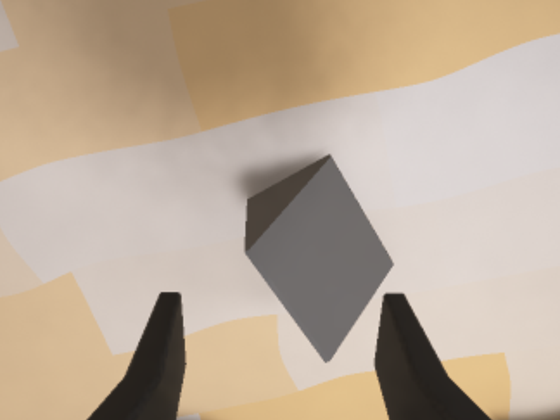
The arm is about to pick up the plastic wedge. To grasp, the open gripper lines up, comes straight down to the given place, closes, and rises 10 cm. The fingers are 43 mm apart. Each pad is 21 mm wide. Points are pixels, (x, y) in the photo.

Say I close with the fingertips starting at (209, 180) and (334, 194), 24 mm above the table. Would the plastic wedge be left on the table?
Yes
